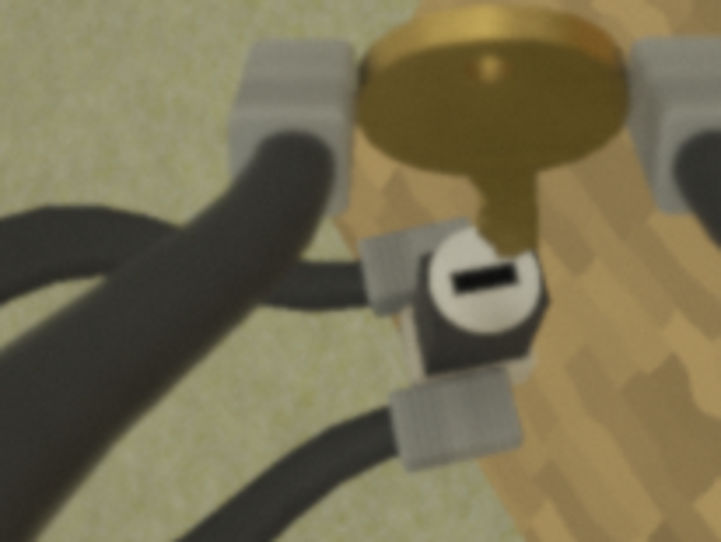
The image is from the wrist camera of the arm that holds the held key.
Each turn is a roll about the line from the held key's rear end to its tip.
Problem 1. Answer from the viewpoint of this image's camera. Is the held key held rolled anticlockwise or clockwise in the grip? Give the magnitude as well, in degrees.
0°
